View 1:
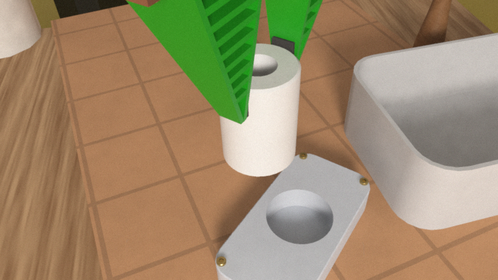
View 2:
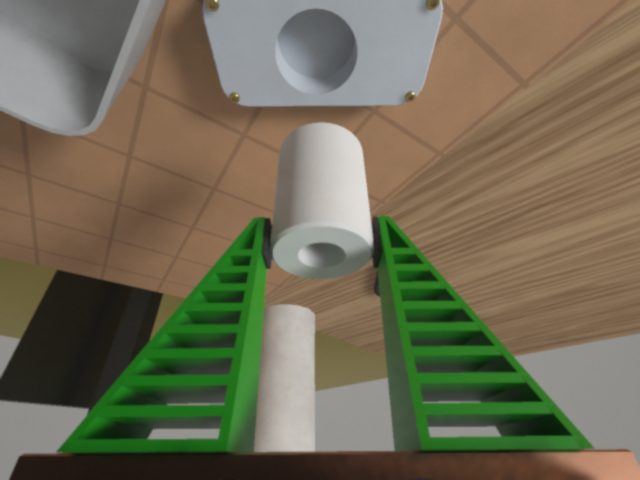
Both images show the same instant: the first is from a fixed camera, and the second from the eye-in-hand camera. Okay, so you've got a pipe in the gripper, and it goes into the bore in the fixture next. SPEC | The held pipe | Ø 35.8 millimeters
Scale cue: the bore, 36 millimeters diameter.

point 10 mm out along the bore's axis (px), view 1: (300, 203)
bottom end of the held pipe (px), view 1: (259, 149)
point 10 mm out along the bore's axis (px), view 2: (316, 67)
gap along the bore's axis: 38.9 mm
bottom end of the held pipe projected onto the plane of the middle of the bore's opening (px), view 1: (259, 198)
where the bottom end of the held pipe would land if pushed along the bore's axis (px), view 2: (320, 105)
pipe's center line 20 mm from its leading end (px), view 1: (258, 118)
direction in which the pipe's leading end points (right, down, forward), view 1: [0.03, 0.72, 0.70]
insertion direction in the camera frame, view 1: [0.03, 0.72, 0.70]
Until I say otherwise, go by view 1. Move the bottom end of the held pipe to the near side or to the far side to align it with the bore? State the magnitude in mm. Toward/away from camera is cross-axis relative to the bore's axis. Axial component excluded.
10.0 mm to the near side
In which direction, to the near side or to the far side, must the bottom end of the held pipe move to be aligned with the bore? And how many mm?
10.0 mm to the near side
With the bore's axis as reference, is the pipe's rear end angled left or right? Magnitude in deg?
0 deg
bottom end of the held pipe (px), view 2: (321, 158)
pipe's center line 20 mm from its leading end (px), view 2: (321, 192)
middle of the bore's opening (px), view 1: (299, 215)
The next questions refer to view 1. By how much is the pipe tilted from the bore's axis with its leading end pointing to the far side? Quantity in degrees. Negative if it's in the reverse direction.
0
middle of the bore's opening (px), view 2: (316, 55)
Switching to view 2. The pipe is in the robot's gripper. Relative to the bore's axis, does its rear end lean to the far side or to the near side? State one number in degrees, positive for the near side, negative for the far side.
0
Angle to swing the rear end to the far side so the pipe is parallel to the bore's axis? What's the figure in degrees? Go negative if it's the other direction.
0
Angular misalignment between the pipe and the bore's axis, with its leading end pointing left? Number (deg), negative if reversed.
0
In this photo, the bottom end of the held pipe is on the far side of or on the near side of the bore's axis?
far side
